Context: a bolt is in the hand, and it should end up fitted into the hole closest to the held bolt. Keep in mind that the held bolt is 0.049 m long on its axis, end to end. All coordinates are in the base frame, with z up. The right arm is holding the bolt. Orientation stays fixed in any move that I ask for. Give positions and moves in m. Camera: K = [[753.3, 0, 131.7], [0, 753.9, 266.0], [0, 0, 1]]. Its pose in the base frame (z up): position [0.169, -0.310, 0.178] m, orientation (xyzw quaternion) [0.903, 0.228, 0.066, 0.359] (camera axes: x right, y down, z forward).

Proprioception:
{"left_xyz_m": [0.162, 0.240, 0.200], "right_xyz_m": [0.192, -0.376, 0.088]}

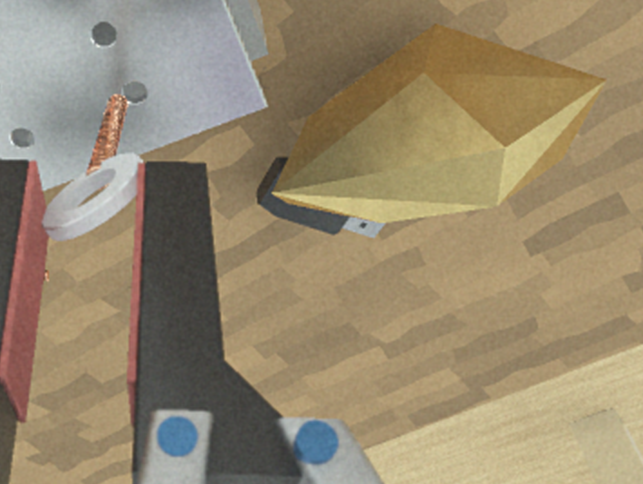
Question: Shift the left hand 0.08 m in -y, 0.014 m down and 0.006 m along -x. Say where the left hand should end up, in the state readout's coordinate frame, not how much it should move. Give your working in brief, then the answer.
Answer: Now at [0.162, 0.240, 0.200]
Move by [-0.006, -0.080, -0.014]
x: 0.162 - 0.006 = 0.156
y: 0.240 - 0.080 = 0.160
z: 0.200 - 0.014 = 0.186
So: [0.156, 0.160, 0.186]
